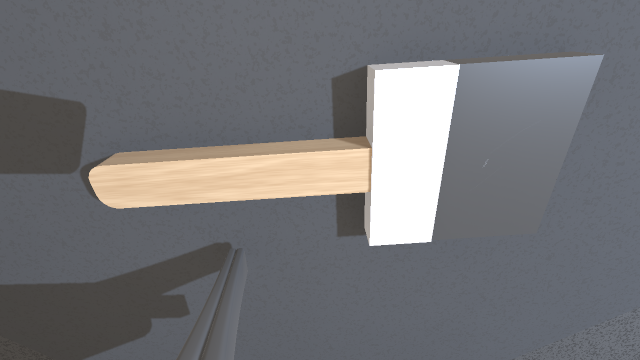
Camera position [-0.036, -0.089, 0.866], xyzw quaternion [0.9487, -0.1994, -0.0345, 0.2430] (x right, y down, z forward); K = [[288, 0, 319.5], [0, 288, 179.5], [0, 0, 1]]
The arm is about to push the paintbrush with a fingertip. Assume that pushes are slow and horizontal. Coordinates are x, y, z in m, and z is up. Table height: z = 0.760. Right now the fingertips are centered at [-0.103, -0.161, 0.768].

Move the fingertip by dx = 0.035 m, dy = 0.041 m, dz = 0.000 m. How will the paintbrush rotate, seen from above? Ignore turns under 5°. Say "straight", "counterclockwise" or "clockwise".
clockwise

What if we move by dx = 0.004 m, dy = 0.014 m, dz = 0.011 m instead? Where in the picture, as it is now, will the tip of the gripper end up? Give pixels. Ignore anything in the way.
[223, 250]

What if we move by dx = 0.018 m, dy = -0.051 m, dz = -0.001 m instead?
[319, 313]
